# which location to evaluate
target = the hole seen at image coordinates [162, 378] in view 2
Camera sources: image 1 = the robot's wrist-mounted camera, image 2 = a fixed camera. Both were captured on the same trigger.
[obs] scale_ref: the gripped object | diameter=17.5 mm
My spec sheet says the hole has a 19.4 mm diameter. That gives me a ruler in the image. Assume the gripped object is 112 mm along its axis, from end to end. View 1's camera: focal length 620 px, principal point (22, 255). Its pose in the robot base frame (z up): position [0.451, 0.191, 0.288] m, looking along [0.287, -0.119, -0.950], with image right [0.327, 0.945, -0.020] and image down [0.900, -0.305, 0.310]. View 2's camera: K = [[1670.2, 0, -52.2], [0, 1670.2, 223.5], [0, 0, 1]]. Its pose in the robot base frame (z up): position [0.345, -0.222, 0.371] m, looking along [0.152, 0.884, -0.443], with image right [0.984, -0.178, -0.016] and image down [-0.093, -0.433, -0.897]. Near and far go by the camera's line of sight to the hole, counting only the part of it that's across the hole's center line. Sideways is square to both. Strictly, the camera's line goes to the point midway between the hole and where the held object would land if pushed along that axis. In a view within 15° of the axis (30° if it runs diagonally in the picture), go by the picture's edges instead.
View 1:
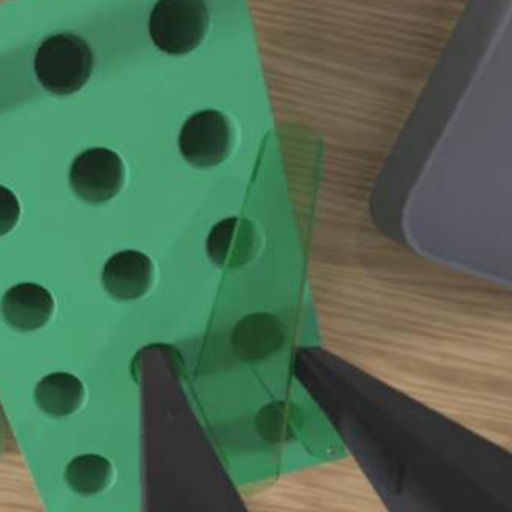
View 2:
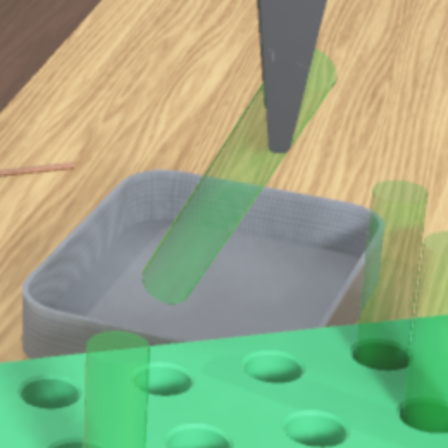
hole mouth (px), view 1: (208, 139)
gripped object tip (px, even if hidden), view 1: (291, 148)
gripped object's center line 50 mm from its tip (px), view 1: (269, 246)
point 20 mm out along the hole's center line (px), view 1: (226, 147)
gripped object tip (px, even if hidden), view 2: (165, 283)
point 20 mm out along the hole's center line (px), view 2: (165, 327)
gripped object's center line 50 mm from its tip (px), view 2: (223, 196)
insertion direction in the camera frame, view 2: [0.02, 0.90, 0.44]
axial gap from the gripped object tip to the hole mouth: 27 mm
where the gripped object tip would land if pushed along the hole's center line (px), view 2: (162, 353)
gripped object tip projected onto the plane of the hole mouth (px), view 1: (259, 136)
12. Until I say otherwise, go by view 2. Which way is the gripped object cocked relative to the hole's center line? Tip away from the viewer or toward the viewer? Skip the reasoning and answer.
away
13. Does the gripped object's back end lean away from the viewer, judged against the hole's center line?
no
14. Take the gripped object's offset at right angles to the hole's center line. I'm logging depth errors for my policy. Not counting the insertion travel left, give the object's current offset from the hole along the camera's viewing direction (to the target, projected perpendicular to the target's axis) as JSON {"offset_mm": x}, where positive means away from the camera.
{"offset_mm": 17}
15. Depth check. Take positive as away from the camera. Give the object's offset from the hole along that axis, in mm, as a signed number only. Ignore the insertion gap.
+17
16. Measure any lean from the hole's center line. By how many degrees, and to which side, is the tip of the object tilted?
19.7° to the left
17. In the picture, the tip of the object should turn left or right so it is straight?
right
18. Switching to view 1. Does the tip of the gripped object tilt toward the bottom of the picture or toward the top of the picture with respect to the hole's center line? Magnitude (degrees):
up, 27.6 degrees
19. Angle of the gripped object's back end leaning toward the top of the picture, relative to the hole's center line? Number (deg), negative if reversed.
-27.6
